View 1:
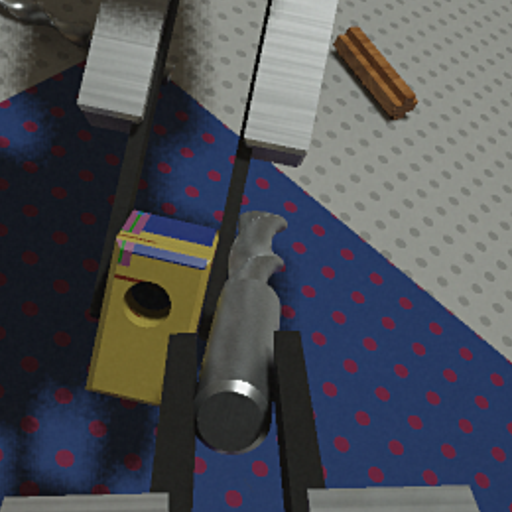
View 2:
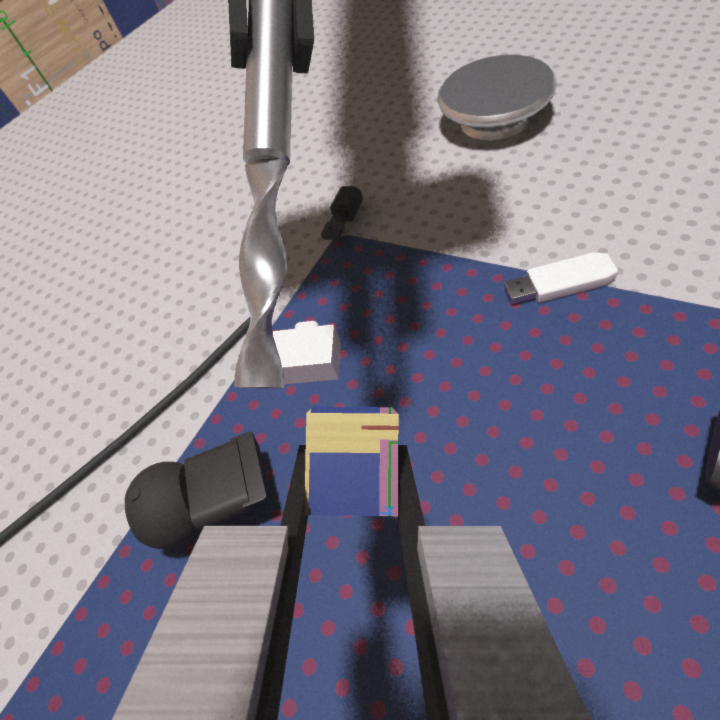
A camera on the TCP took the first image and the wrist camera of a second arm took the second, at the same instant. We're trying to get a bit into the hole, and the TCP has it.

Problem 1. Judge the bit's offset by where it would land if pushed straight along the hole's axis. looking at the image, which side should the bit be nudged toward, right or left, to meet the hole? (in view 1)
left
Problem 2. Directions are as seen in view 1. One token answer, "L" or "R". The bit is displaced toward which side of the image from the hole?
R
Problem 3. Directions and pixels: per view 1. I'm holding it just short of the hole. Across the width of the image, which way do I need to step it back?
To the left.
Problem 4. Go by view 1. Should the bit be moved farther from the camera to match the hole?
Yes
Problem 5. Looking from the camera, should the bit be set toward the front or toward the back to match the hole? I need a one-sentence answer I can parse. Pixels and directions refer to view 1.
It should be set toward the back.
